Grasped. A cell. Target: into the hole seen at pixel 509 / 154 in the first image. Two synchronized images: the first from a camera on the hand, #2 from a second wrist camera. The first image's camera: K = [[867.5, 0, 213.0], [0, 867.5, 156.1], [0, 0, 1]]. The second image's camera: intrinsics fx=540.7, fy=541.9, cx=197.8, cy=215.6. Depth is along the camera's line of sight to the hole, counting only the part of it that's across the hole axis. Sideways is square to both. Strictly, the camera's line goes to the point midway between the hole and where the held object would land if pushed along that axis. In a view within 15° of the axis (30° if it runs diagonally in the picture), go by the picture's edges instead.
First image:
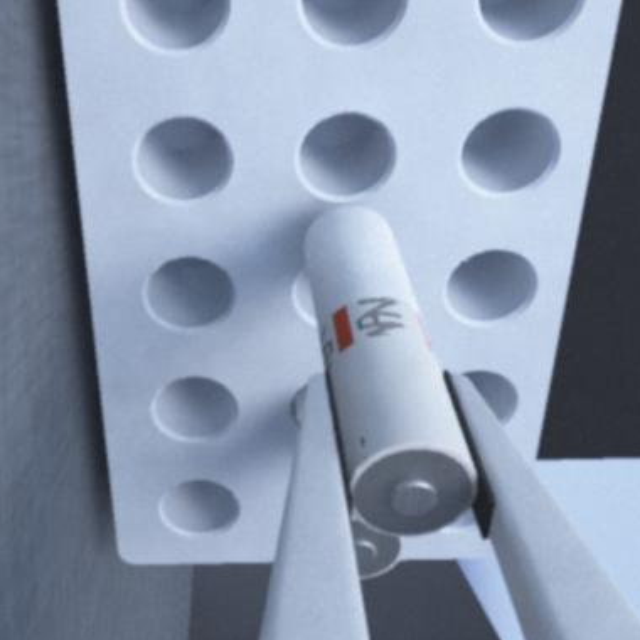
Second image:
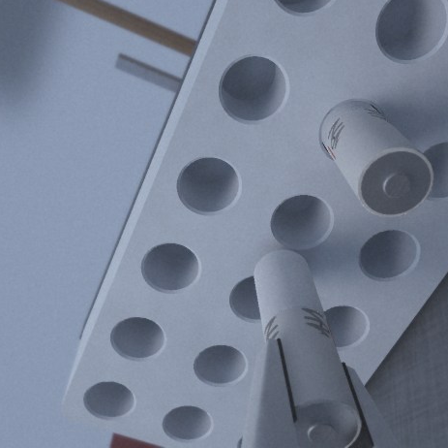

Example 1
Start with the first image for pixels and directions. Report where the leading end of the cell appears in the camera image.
(347, 243)
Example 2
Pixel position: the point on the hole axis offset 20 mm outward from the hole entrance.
(542, 202)
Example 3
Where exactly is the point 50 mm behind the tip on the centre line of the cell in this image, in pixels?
(392, 416)
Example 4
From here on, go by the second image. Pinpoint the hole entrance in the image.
(171, 268)
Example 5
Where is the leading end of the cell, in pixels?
(281, 273)
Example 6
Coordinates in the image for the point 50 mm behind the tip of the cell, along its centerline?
(308, 381)
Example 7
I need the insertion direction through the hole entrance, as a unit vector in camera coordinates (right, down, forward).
[0.00, -0.45, 0.89]
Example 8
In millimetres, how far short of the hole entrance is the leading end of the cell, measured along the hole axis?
6.6 mm
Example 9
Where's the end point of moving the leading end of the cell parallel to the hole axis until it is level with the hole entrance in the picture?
(278, 262)
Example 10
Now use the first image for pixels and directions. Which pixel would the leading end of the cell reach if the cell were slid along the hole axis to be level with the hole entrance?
(343, 227)
